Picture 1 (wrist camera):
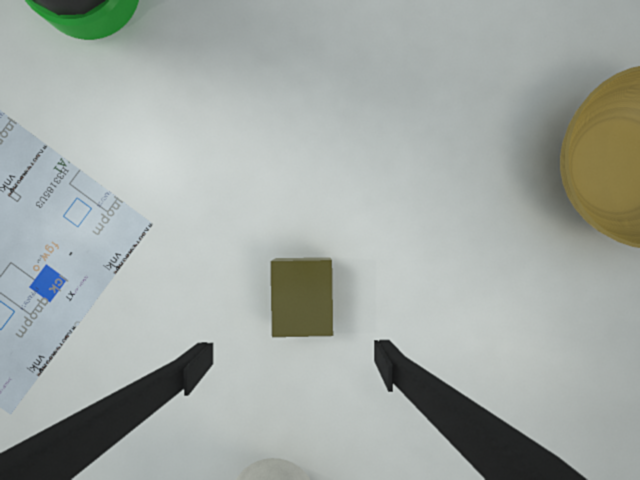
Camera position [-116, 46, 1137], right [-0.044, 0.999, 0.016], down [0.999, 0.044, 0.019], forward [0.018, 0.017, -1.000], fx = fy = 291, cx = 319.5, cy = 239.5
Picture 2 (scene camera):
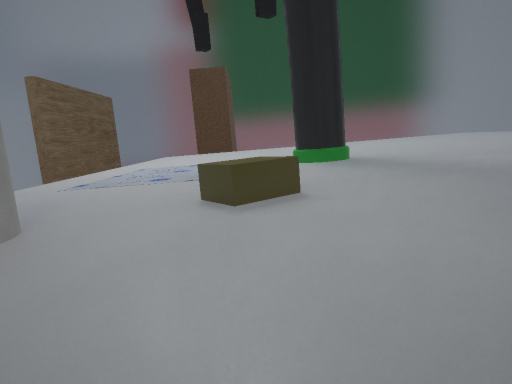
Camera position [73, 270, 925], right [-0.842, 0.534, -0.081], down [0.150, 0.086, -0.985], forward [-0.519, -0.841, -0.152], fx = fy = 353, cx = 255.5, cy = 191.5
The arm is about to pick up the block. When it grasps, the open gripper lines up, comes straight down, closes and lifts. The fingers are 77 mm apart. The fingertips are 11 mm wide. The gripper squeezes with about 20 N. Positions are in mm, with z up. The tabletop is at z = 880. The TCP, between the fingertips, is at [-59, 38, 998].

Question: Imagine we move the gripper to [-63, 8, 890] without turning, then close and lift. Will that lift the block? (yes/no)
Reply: no

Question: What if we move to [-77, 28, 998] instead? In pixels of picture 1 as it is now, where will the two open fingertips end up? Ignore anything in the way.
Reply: [194, 315] and [355, 312]

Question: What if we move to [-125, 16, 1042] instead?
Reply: [105, 205] and [344, 203]

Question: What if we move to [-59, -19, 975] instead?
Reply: [124, 333] and [263, 331]
